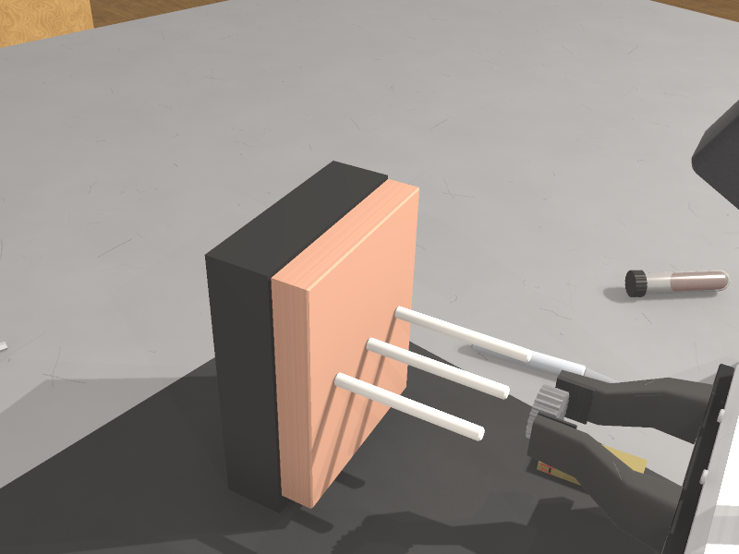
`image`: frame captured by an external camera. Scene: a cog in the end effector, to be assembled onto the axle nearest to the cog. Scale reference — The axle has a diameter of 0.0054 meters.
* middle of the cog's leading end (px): (535, 410)
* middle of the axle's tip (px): (507, 393)
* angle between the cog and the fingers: 1 deg
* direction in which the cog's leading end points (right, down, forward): [-0.87, -0.28, 0.40]

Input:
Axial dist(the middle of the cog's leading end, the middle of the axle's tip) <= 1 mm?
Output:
no
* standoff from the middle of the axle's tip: 12.0 mm
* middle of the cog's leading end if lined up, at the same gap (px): (537, 404)

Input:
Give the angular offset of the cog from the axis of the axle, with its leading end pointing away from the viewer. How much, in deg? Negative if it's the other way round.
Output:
+1

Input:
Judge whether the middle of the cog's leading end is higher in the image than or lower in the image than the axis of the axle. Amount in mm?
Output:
lower, 2.6 mm

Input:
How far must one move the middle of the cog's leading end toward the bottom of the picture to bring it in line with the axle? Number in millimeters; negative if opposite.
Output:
-2.6

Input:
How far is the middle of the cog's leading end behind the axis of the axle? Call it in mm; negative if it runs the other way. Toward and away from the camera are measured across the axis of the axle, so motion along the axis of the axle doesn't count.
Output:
+2.5
